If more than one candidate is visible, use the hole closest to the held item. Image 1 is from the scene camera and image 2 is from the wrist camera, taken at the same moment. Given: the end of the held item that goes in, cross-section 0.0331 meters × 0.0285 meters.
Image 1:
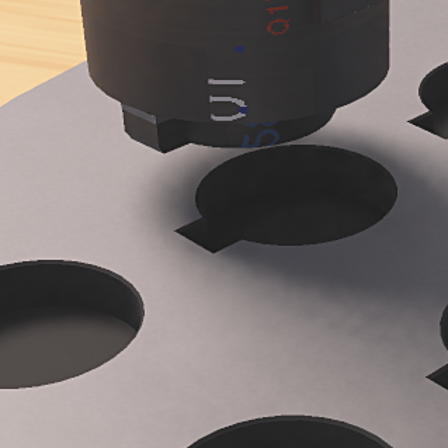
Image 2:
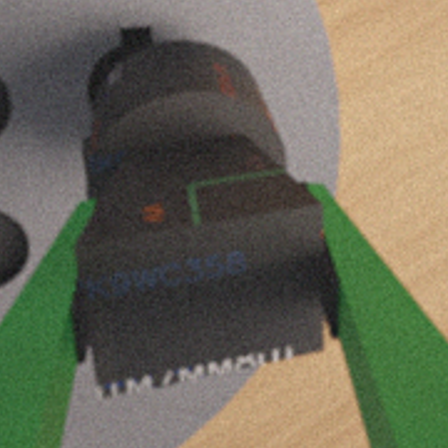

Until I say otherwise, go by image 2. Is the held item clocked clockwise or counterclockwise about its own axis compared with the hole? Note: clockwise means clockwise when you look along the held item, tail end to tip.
Counterclockwise
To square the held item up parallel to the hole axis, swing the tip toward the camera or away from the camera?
Away
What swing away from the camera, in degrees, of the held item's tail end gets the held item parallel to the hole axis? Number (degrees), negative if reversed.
-2.6
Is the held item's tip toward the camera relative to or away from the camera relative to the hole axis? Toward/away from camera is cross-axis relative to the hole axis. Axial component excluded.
Toward
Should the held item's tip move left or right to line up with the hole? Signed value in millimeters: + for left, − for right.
10.2
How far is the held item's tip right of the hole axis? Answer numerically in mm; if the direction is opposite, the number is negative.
10.2
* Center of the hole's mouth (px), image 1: (296, 192)
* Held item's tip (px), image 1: (242, 108)
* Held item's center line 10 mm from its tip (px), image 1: (238, 43)
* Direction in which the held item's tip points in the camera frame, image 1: [-0.02, 0.82, 0.58]
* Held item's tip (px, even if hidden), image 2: (177, 101)
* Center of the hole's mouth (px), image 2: (140, 90)
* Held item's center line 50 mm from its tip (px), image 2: (197, 230)
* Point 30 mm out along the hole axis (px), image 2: (138, 145)
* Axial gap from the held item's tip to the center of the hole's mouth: 10.3 mm
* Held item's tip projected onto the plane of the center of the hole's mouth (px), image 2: (175, 84)
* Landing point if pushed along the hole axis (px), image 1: (248, 170)
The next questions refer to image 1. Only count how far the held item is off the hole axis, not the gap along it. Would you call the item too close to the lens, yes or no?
No
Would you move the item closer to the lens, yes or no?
Yes
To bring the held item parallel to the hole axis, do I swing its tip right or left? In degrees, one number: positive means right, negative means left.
1.1
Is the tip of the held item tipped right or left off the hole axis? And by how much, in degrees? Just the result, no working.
Left, 1.1 degrees
